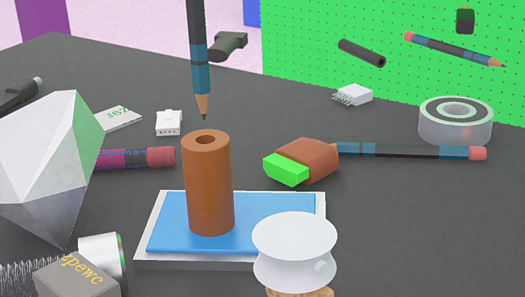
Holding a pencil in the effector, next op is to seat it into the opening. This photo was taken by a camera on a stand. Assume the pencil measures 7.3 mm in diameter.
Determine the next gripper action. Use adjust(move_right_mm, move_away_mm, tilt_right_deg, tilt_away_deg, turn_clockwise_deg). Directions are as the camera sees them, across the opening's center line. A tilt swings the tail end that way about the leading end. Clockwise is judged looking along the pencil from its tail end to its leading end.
adjust(-0.1, 0.3, 0, 0, 0)
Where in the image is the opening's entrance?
(205, 139)
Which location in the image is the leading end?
(204, 119)
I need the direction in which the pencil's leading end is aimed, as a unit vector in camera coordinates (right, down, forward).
[0.03, 0.89, 0.46]
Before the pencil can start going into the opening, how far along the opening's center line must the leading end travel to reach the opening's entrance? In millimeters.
8.9 mm
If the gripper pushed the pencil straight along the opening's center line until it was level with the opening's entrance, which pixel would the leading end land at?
(205, 139)
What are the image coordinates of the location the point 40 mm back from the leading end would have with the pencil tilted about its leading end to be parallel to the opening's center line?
(196, 23)
